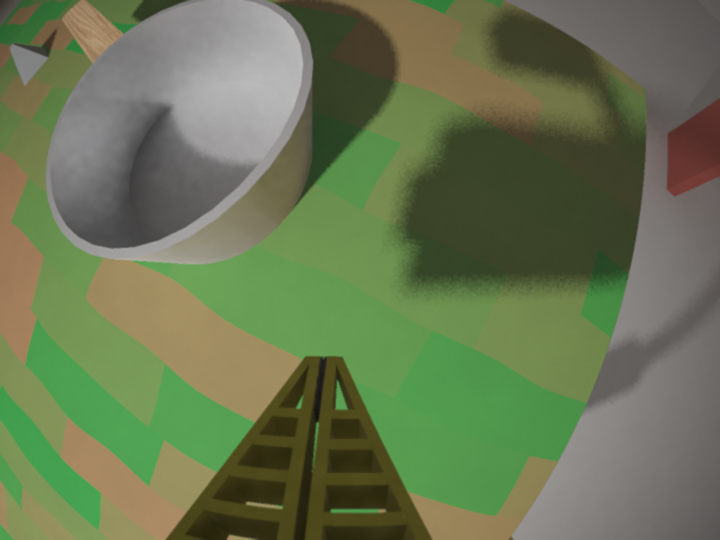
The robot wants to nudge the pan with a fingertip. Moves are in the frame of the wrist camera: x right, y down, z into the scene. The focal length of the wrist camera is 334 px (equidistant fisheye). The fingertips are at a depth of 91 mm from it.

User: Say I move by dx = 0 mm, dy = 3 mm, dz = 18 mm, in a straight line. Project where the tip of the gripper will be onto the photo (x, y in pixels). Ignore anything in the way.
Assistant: [330, 355]

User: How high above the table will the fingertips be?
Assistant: 38 mm

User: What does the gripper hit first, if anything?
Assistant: Nothing

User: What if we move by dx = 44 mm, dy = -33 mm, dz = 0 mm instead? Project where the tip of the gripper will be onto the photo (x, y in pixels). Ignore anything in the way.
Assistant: [479, 245]

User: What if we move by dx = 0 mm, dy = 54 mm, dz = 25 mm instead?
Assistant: [334, 471]
